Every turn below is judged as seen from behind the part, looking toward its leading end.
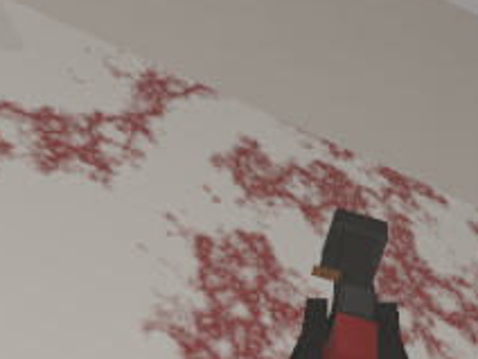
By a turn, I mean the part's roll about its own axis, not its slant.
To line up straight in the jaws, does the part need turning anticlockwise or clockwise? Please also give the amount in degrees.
15° anticlockwise
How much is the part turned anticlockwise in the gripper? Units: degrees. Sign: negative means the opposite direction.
-15
